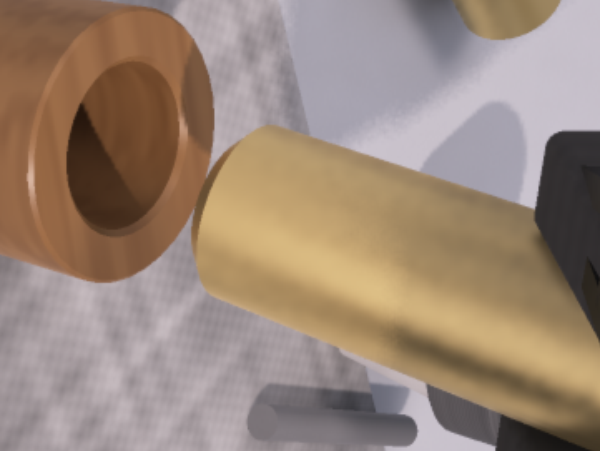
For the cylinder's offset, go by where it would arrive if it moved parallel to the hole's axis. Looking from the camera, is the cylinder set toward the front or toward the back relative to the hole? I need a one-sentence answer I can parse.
It is set toward the front.
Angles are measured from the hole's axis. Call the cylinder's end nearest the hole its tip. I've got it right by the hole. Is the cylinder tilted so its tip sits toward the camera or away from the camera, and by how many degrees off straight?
Tip toward the camera, 8°
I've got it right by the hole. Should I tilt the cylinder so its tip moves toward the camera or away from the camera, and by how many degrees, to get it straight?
Tip away from the camera, 8°
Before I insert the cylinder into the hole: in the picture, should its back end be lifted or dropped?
Lifted
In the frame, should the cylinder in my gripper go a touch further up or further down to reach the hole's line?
up
